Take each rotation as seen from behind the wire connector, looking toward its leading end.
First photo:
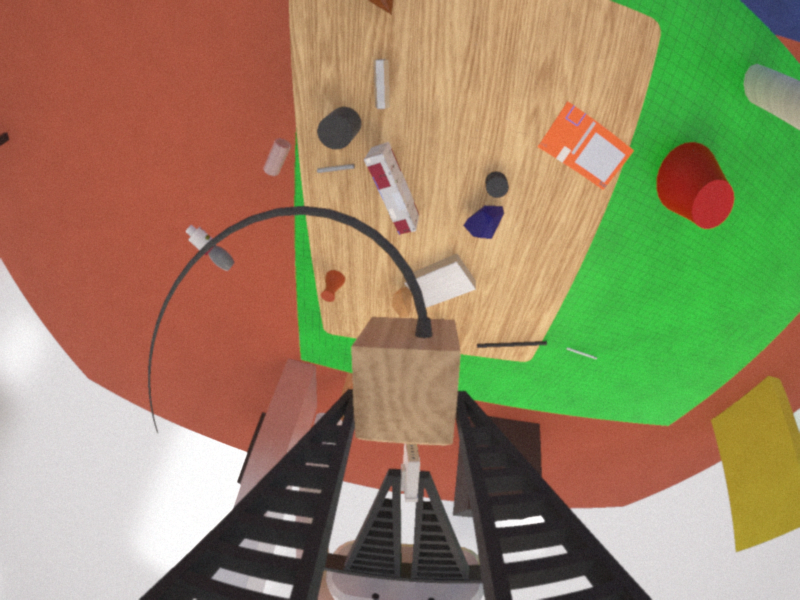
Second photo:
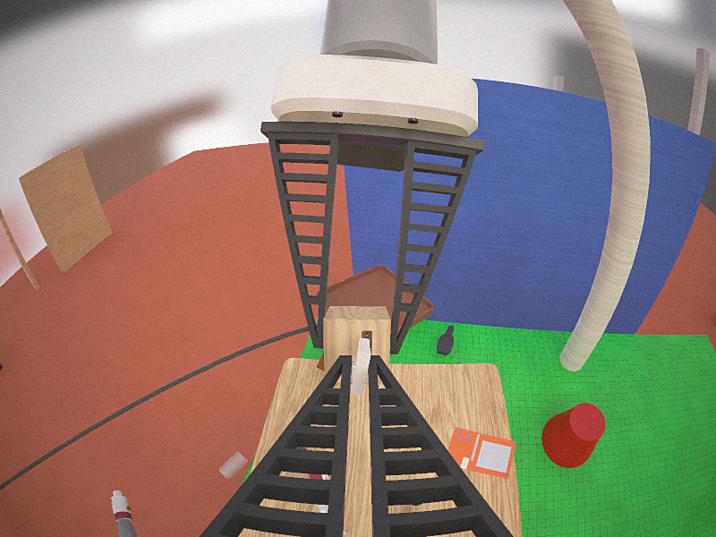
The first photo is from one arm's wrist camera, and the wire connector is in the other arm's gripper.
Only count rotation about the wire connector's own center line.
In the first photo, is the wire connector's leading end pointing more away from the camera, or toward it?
Toward

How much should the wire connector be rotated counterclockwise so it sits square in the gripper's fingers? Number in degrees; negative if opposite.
10
